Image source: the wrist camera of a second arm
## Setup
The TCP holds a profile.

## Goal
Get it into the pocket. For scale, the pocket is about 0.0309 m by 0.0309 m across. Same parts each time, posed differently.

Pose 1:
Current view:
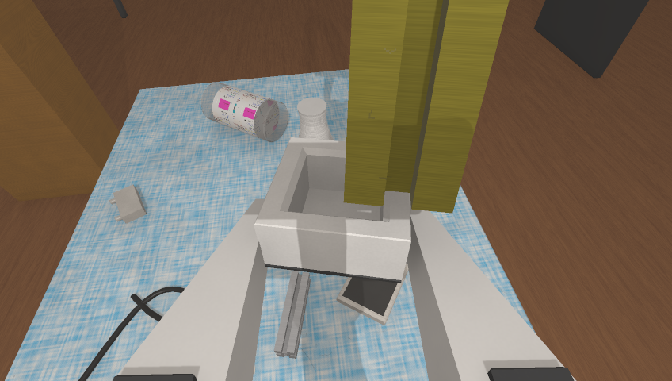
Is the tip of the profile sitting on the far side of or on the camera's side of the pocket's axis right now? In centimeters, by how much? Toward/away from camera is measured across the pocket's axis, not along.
Camera's side, 0.69 cm

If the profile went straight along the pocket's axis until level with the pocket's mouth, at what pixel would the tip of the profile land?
(393, 198)

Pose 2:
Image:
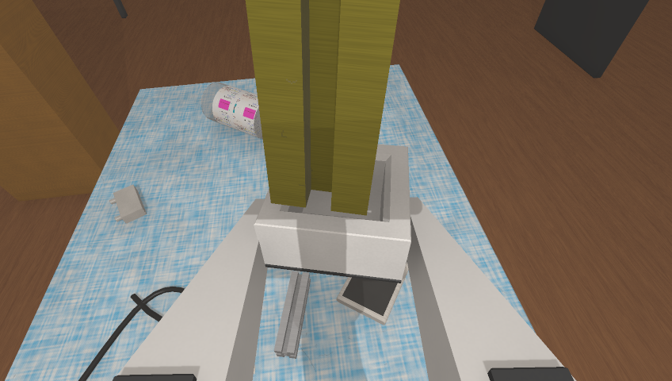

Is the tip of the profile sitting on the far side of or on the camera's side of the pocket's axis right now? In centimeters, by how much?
Camera's side, 0.20 cm

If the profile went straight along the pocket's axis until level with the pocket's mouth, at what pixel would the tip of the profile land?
(326, 183)

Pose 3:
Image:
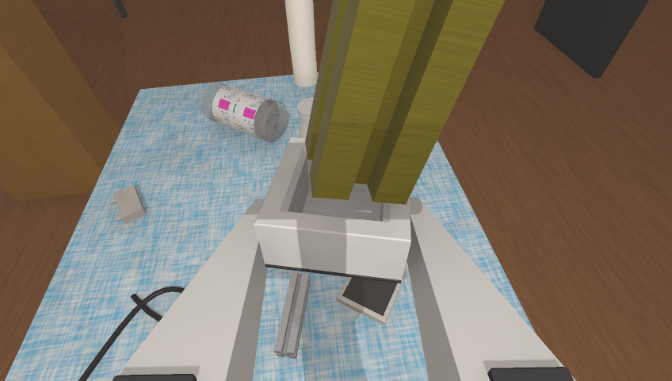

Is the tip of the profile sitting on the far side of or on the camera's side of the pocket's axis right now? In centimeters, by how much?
Camera's side, 0.13 cm

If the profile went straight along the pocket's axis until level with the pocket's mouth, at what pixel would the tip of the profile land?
(351, 182)

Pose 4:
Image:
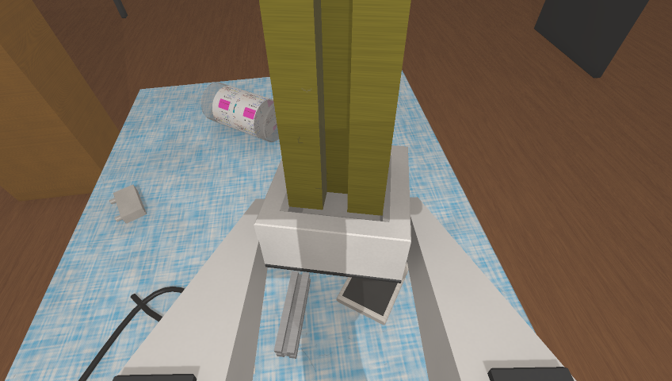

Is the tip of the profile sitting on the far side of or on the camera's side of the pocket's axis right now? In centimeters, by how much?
Camera's side, 0.04 cm

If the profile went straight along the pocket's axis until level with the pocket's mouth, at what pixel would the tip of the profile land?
(341, 180)

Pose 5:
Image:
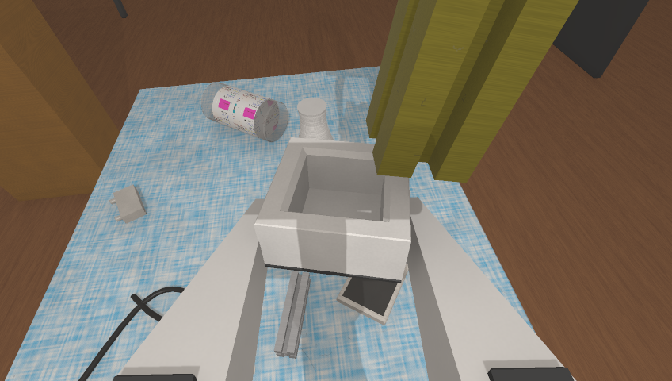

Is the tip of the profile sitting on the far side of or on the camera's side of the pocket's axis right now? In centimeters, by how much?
Far side, 1.02 cm

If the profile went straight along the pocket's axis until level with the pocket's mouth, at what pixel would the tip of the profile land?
(408, 168)

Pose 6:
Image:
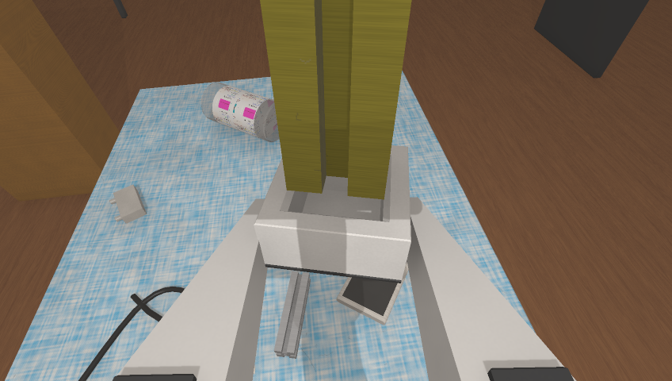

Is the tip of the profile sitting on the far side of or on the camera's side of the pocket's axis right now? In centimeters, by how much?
0.00 cm

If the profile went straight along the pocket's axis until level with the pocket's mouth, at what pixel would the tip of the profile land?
(340, 180)

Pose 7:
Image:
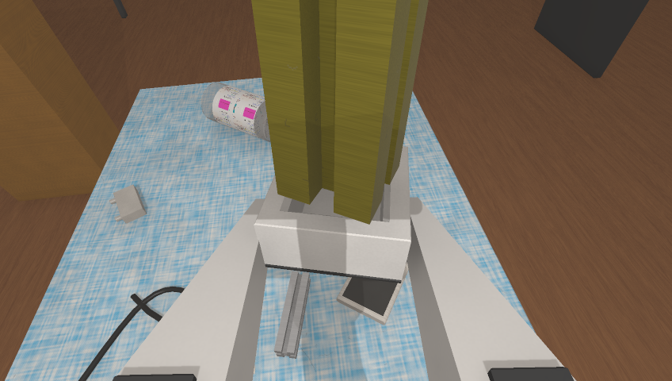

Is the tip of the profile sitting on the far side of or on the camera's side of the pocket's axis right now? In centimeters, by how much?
Camera's side, 0.65 cm

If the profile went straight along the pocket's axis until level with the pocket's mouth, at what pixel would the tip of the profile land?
(341, 192)

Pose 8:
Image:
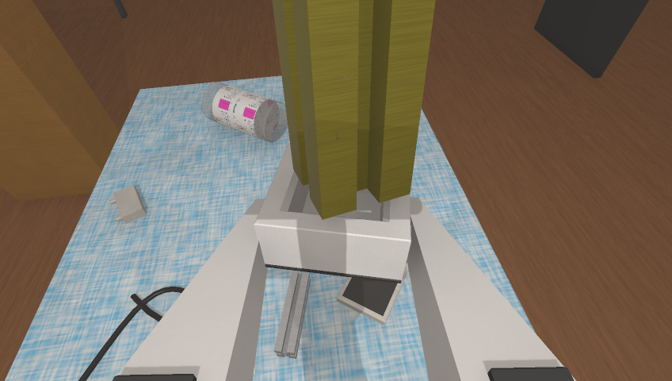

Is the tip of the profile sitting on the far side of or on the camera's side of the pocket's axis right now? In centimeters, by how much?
Camera's side, 0.28 cm

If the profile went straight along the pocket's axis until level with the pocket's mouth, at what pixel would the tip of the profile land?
(347, 185)
